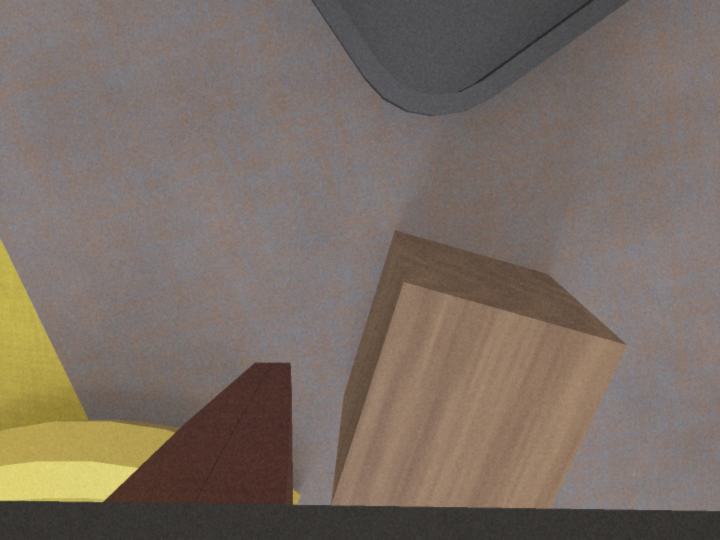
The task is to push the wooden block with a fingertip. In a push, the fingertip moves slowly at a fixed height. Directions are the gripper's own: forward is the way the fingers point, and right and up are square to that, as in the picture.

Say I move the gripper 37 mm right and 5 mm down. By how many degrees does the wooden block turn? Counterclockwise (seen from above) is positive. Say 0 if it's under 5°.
0

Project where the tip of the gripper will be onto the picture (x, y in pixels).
(396, 387)

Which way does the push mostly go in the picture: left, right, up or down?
right

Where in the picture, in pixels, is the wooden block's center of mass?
(453, 375)

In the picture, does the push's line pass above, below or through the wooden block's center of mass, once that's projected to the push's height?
Through it

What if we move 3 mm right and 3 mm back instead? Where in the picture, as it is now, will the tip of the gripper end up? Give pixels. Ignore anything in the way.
(283, 377)

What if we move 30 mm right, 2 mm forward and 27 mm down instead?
(374, 448)

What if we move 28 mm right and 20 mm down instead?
(367, 432)
